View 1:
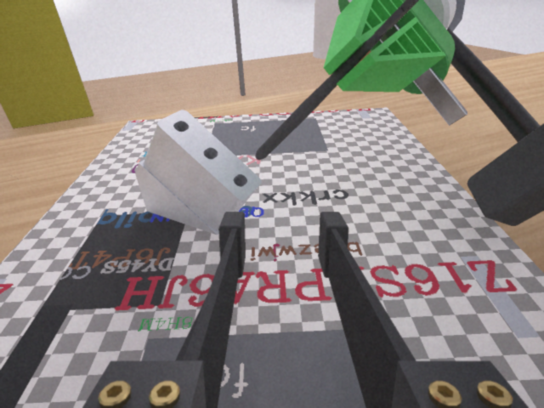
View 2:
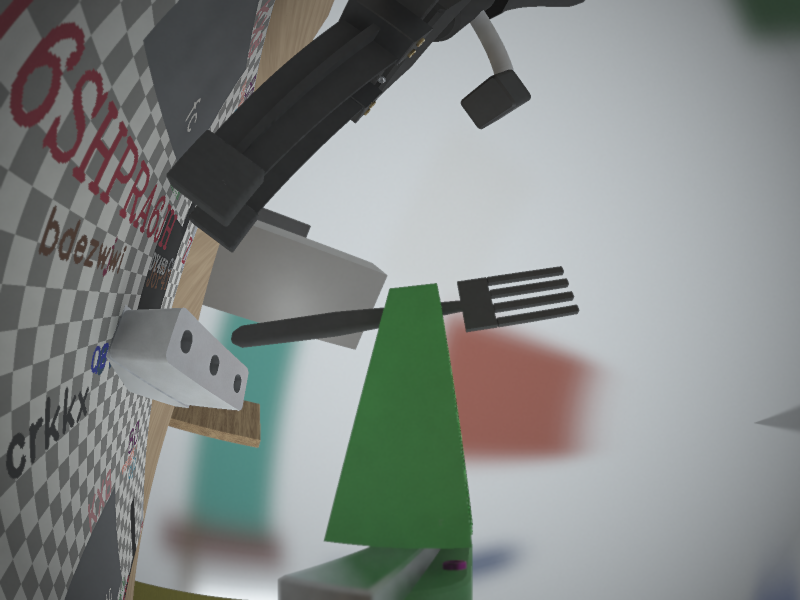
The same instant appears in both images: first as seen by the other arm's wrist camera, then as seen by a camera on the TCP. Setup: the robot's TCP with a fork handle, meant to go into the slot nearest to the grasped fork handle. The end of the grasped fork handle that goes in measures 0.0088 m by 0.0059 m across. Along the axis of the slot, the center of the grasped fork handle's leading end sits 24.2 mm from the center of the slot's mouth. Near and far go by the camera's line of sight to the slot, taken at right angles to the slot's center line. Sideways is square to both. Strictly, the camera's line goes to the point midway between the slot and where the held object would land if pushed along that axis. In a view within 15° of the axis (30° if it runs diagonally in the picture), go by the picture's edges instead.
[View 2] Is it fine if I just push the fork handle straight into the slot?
Not yet. Tilt the fork handle's rear end 6° down in the image and 4° away from the camera, pivoting on its leading end. Shift the fork handle 0.0017 m down in the image. Then slide it straight in.

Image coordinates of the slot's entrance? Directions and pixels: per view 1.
[240, 180]

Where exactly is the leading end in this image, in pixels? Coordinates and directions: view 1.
[258, 156]

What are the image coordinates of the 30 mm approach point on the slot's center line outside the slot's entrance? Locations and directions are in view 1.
[264, 147]

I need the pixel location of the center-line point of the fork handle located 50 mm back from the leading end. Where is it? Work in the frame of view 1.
[319, 94]

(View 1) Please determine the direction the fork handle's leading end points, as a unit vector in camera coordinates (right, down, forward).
[-0.54, 0.43, 0.73]

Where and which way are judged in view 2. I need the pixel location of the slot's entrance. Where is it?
[186, 341]

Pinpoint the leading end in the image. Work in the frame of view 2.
[234, 337]

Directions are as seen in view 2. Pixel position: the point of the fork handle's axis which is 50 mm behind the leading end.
[358, 320]

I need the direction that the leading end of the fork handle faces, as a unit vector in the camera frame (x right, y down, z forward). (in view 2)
[-0.98, 0.15, 0.12]

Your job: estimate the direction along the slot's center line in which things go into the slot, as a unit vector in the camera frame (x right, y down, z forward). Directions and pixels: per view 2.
[-1.00, 0.04, 0.05]

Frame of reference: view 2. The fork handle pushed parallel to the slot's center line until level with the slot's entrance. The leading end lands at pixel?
[186, 337]

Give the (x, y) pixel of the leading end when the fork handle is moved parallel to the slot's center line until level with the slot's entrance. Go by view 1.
[239, 182]

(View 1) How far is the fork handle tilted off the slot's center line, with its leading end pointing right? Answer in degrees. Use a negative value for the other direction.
-6

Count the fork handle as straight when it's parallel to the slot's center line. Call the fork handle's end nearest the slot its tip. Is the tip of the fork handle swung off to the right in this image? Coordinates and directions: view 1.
No.
